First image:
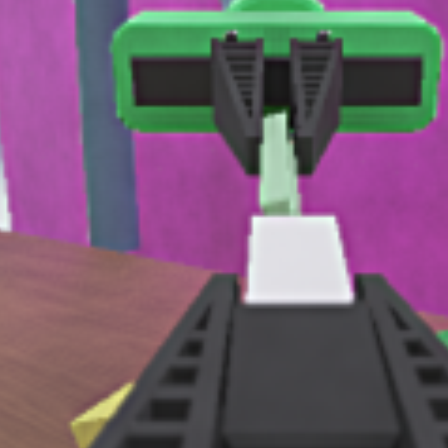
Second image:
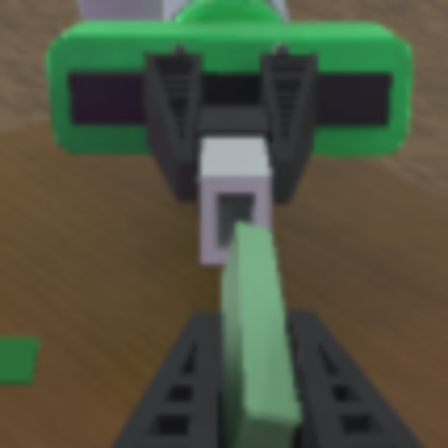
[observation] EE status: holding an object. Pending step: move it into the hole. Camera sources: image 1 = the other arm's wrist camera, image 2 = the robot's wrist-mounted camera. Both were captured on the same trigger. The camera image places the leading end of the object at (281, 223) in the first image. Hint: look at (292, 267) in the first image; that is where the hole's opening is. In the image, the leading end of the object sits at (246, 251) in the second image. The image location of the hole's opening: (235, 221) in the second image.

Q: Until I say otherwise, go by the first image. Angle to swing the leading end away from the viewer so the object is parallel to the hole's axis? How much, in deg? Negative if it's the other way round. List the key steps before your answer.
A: Leading end at (281, 223)
50 mm back along its center line: (279, 158)
If it were straight, that would be at (279, 161)
The difference has a component of 3.1 px toward the viewer
At about 3.88 px/mm, that's 3.1 / 3.88 = 0.8 mm
Its rear end leans asin(0.8 / 50) = 1° that way, so its leading end points away from the viewer
So: -1
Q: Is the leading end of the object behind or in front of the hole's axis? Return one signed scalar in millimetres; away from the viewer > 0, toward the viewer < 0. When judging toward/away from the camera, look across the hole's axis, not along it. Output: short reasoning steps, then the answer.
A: The first image: leading end at (281, 223), hole at (292, 267)
The second image: leading end at (246, 251), hole at (235, 221)
Let g be the gap along the axis, d the offset away from the first image's camera, and s the offset to the right in the first image
s ≈ -1.7 mm
In the first image it looks 8.9 mm out along the axis: 0.36 g - 0.93 d - 0.01 s = 8.9
In the second image it looks 5.7 mm out along the axis: 0.28 g + 0.96 d - 0.09 s = 5.7
Solving: g = 22.6 mm, d = -0.8 mm
So: -0.8
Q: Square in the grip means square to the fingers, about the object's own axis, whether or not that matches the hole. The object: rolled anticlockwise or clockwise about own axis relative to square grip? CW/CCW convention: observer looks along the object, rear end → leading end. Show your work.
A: Across its leading end, its midline runs from (269, 226) to (293, 220)
Square in the fingers, that would run from (269, 223) to (294, 223)
So it's rolled about 15° clockwise
So: clockwise
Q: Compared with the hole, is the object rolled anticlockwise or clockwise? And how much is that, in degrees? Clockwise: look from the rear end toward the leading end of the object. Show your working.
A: Across its leading end, its midline runs from (269, 226) to (293, 220)
Matched to the hole, that would run from (269, 223) to (294, 223)
So it's rolled about 15° clockwise
So: 15 degrees clockwise
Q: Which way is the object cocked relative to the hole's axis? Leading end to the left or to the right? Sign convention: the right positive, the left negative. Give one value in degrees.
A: 0
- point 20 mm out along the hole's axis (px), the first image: (290, 231)
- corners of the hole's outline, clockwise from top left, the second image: (216, 192), (254, 192), (253, 249), (216, 249)
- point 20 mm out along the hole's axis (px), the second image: (236, 251)
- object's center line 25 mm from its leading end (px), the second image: (249, 297)
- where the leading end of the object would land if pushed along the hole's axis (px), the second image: (243, 218)
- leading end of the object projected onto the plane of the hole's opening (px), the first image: (283, 263)
